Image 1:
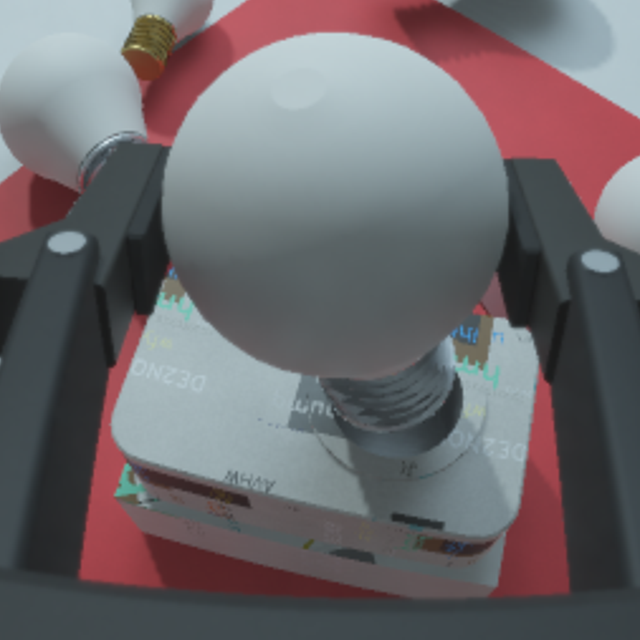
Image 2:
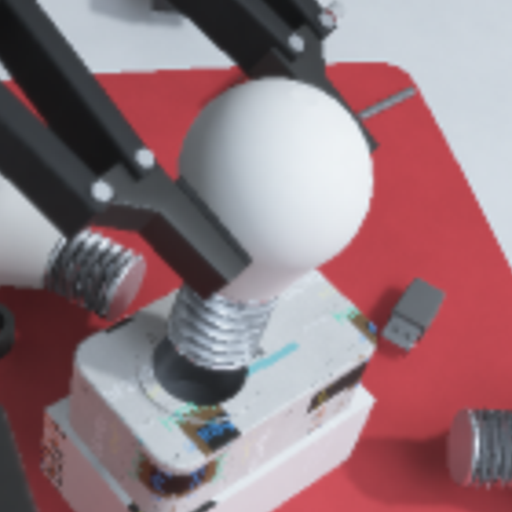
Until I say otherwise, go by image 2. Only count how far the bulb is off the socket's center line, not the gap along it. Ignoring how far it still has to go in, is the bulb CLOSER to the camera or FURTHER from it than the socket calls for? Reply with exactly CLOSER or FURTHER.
FURTHER
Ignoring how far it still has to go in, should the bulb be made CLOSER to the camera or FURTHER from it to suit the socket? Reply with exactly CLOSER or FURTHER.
CLOSER
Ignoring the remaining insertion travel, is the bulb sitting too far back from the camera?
Yes.
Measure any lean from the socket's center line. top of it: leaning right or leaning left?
right
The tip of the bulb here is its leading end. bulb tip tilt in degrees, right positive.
-7
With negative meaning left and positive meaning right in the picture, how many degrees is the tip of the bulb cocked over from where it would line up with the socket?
-7°
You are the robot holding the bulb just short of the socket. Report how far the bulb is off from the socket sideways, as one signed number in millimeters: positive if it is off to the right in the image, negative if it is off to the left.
+1 mm
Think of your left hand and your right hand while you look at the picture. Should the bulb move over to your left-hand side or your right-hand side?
It should move over to the left-hand side.
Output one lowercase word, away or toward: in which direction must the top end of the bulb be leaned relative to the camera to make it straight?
toward
